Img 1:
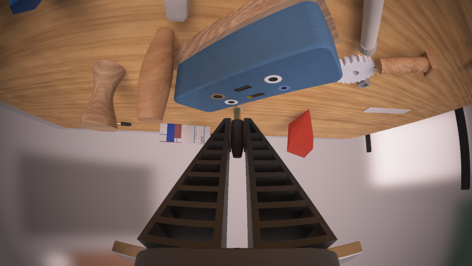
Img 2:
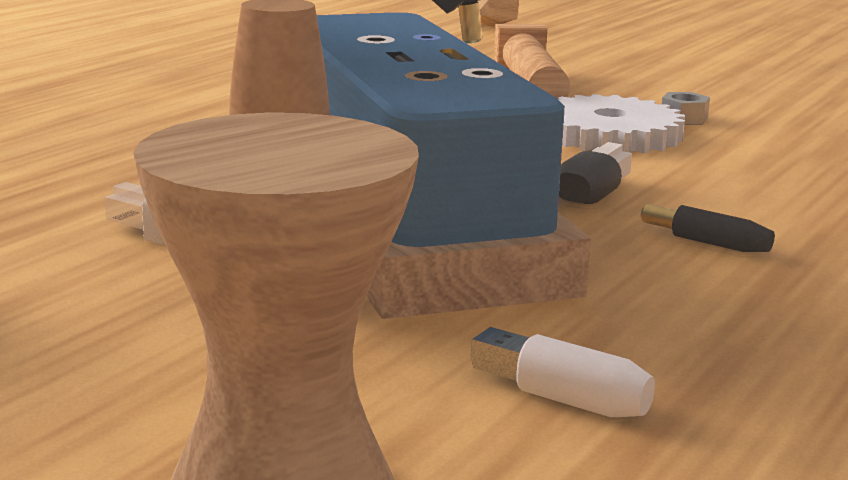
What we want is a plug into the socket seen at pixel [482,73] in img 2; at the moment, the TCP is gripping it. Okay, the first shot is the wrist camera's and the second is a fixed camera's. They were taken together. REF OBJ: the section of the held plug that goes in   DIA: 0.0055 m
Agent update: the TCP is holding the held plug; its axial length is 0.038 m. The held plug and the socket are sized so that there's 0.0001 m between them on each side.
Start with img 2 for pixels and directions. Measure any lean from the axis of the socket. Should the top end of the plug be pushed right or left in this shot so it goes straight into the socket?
Right.
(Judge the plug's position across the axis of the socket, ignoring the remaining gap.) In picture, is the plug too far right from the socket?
No
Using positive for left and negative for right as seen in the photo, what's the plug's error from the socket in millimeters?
+2.8 mm
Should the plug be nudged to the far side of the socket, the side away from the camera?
No
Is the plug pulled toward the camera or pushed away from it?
pushed
